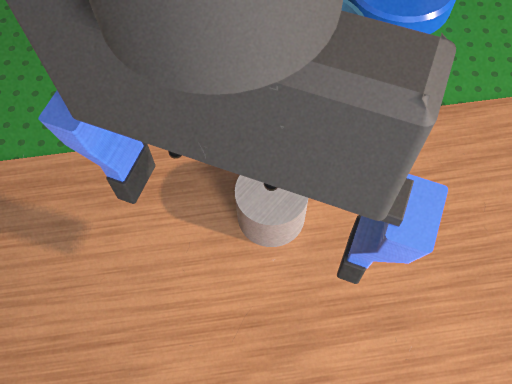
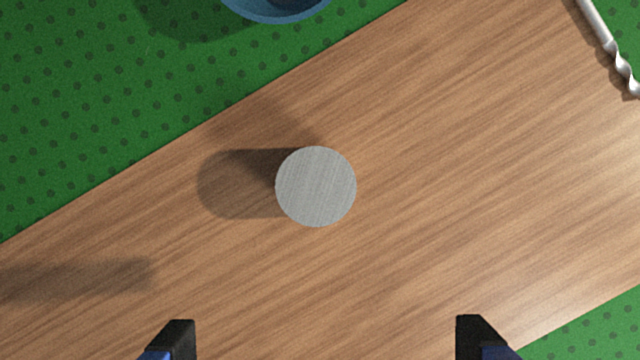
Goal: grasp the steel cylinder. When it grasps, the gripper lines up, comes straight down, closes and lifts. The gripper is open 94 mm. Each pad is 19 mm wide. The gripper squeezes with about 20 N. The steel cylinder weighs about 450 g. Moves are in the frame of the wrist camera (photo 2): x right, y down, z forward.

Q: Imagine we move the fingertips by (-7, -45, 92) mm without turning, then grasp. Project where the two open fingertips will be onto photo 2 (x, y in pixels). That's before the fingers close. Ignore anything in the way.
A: (236, 206) and (387, 203)

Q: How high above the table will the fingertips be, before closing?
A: 13 mm

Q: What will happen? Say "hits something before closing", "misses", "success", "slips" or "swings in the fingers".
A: success
